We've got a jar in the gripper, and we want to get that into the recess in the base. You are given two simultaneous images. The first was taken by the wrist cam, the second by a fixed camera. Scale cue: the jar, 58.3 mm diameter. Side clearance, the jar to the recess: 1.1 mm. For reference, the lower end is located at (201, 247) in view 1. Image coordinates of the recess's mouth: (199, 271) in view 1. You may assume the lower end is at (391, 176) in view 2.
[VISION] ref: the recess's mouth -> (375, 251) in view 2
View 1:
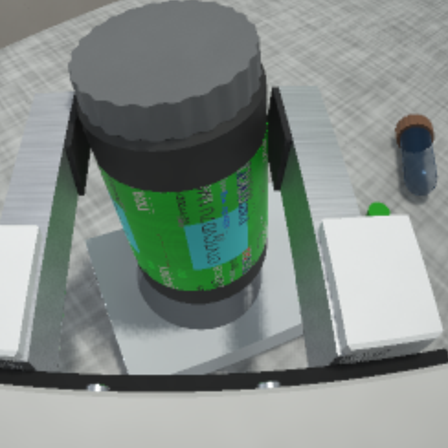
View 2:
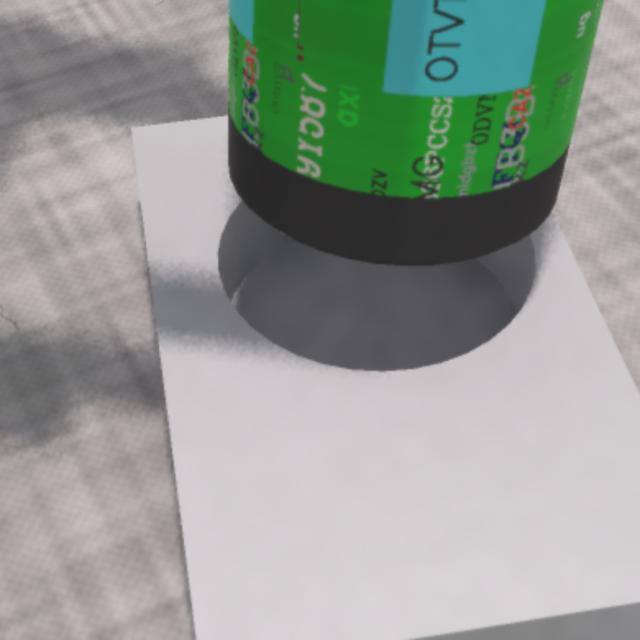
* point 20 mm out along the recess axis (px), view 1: (202, 250)
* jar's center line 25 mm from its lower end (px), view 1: (195, 215)
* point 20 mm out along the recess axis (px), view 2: (379, 169)
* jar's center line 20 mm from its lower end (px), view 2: (403, 72)
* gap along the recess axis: 18.6 mm
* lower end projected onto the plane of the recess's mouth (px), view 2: (386, 252)
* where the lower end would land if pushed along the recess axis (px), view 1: (199, 267)
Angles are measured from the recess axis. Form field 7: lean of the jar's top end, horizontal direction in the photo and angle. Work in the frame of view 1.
Left, 9°
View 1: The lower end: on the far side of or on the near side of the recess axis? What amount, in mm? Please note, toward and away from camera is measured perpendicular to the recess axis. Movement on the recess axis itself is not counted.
2.2 mm to the far side
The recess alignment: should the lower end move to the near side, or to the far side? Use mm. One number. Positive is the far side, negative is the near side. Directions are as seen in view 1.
-2.2
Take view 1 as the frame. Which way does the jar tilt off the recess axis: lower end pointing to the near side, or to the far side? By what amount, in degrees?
1° to the near side
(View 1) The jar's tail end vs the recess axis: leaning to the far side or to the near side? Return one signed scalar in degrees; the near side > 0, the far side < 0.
-1
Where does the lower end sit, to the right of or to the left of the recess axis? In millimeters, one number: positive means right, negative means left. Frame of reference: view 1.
-0.3
